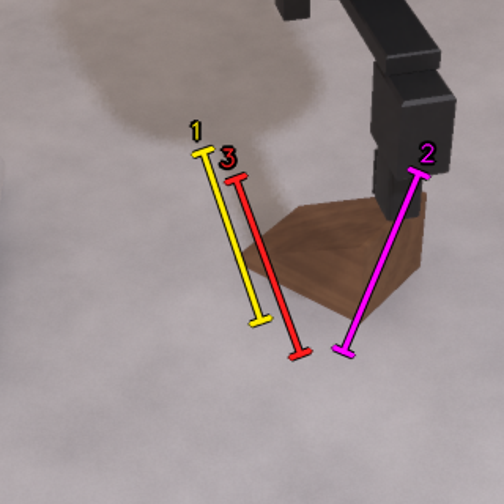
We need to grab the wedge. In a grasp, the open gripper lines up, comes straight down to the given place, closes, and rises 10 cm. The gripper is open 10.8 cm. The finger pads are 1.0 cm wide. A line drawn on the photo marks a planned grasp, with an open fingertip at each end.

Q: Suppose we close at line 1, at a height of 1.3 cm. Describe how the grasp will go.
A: The fingers miss it, and close on air.
